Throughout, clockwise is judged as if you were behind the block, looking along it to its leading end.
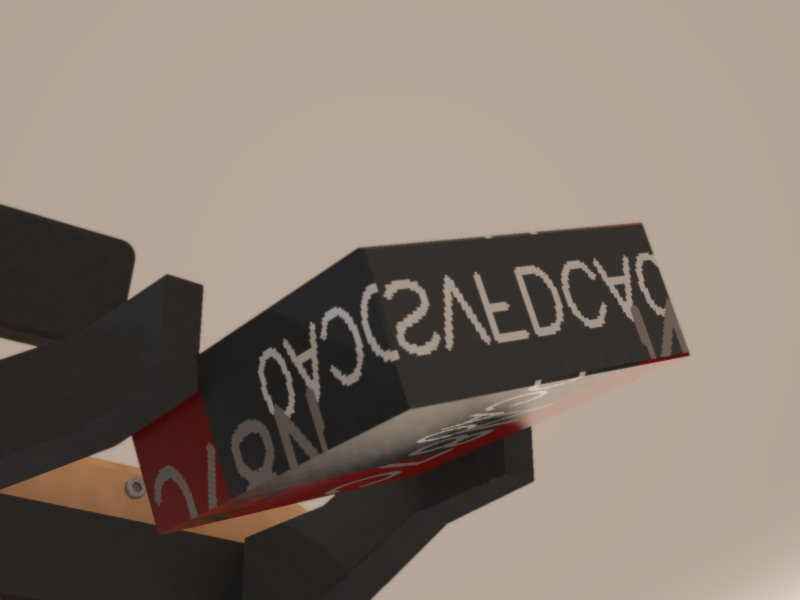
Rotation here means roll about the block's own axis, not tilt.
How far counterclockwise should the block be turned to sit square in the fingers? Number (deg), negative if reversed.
+22
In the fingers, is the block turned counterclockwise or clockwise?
Clockwise
